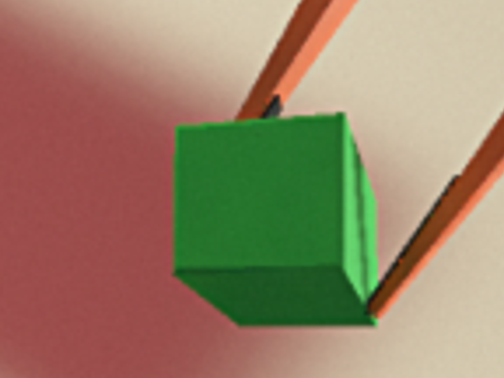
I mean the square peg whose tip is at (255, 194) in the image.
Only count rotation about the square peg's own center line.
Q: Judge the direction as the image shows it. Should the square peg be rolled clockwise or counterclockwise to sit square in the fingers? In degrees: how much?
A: Clockwise, 31°
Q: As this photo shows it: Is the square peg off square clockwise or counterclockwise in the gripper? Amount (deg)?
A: Counterclockwise, 31°
